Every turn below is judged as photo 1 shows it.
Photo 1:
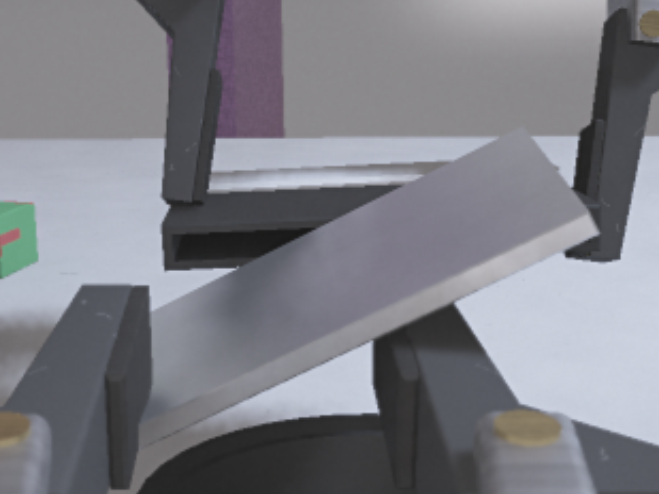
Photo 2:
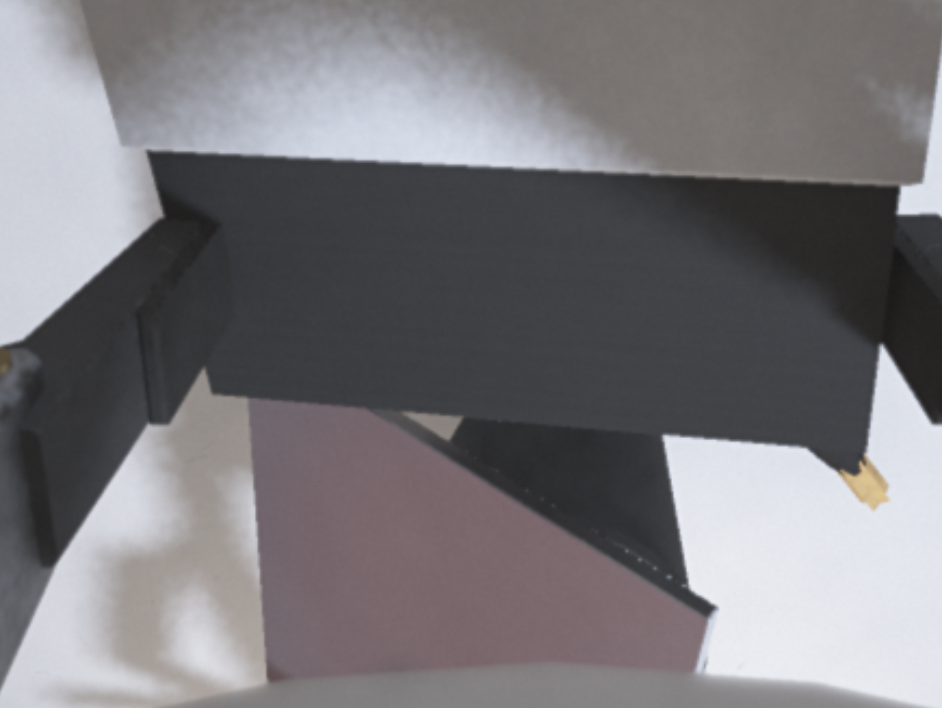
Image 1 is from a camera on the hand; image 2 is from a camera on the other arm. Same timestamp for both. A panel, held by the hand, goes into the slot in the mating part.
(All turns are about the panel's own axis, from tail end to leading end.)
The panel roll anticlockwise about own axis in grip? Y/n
yes
